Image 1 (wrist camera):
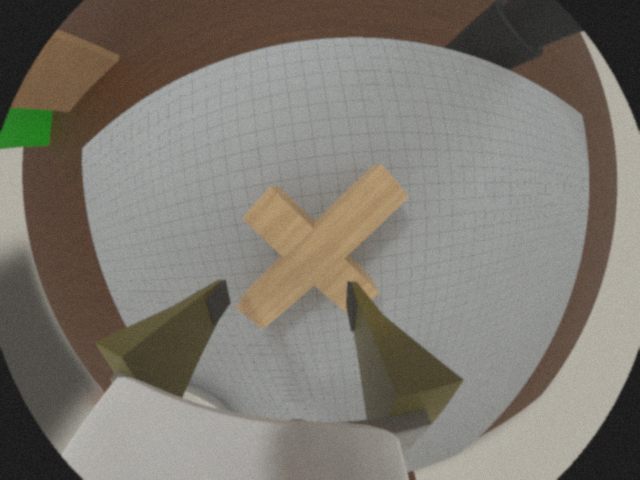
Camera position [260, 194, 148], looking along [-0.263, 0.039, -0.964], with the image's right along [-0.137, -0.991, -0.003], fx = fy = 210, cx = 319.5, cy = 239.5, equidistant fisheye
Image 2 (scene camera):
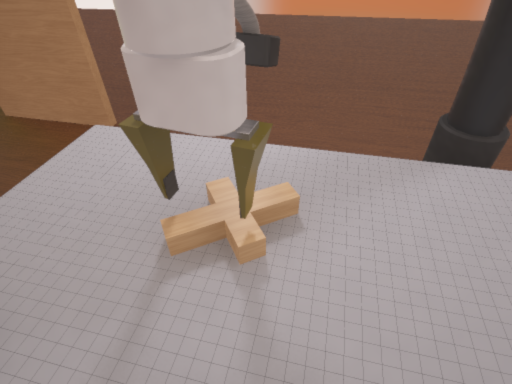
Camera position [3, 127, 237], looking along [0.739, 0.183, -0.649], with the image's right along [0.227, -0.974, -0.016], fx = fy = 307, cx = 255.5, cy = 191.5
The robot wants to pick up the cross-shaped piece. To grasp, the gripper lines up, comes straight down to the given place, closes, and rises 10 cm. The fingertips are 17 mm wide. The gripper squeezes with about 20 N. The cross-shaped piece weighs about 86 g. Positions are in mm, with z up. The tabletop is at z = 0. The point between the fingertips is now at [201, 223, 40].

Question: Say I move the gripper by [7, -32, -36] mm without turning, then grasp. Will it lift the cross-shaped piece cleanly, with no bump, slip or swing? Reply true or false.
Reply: false

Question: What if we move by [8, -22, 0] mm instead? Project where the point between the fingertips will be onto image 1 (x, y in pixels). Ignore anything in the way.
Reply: [319, 278]

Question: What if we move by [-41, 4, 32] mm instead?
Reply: [286, 379]

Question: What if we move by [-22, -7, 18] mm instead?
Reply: [300, 340]

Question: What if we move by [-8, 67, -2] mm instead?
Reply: [198, 307]

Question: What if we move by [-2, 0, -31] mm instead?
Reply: [291, 274]
